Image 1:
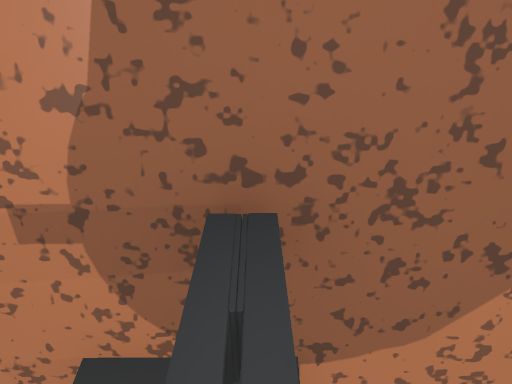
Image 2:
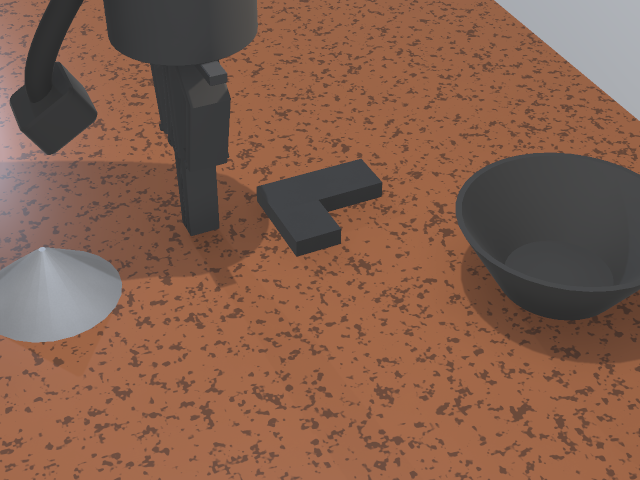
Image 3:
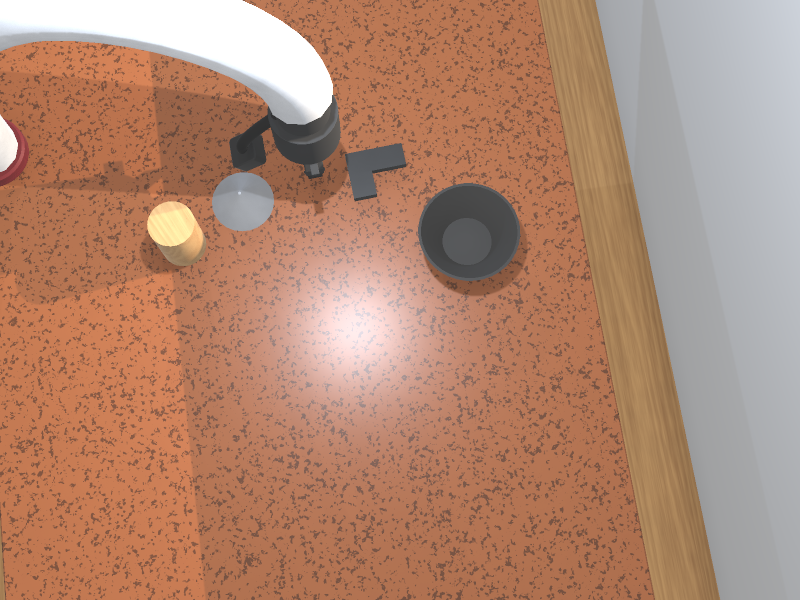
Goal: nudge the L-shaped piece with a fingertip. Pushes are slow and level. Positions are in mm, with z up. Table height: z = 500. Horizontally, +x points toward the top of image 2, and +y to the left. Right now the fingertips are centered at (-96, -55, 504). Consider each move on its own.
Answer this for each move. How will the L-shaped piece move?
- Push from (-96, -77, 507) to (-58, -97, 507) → It slides, and turns clockwise by about 25° (seen from above).
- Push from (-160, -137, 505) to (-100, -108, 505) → It slides, and turns clockwise by about 15° (seen from above).
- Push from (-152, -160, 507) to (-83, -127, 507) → It slides along with almost no turn.
